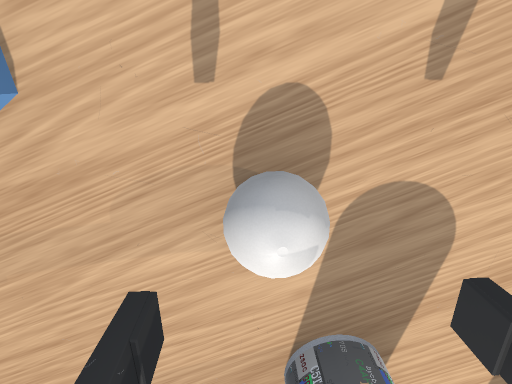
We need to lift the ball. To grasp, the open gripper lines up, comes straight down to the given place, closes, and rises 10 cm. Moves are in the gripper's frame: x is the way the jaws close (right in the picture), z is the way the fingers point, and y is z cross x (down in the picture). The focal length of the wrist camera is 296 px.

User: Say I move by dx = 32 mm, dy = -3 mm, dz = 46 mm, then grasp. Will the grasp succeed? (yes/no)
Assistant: no

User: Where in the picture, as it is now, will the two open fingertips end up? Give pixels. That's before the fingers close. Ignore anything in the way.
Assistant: (251, 236) and (457, 229)

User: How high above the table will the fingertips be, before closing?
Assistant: 32 mm
